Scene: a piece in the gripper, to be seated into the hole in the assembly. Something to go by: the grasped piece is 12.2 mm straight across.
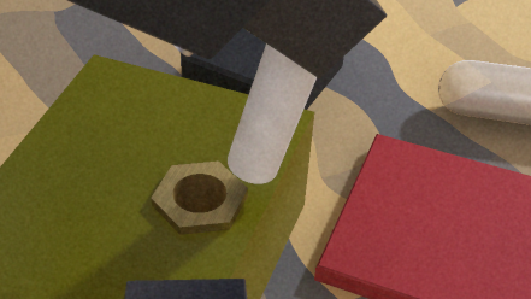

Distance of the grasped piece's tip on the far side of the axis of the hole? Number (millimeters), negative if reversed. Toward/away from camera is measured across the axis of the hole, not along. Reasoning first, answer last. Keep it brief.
Tip at [252, 164], hole at [199, 192]
Gap along the axis ≈ 5.9 mm
Pushed straight in, it lands at [251, 181]
Its miss has a component of 11.2 px farther from the camera
Scale that way ≈ 3.05 px/mm
Offset = 11.2 / 3.05 = 3.7 mm
So: 3.7
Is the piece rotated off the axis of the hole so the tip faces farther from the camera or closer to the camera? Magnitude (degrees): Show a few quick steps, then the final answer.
Tip at [252, 164]
20 mm back along its center line: [276, 101]
If it were straight, that would be at [255, 98]
The difference has a component of 1.1 px closer to the camera
At about 3.04 px/mm, that's 1.1 / 3.04 = 0.4 mm
Its top leans asin(0.4 / 20) = 1° that way, so its tip points farther from the camera
So: farther, 1°
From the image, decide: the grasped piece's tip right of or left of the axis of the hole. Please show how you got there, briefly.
Tip at [252, 164], hole at [199, 192]
Gap along the axis ≈ 5.9 mm
Pushed straight in, it lands at [251, 181]
Its miss has a component of 52.1 px right
Scale that way ≈ 4.2 px/mm
Offset = 52.1 / 4.2 = 12.4 mm
So: right
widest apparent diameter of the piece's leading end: 52 px
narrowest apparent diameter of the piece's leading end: 36 px
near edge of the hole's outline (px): [199, 213]
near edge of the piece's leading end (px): [252, 183]
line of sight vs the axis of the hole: 43°
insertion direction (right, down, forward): [0.03, 0.67, 0.74]
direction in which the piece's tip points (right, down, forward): [-0.20, 0.64, 0.74]
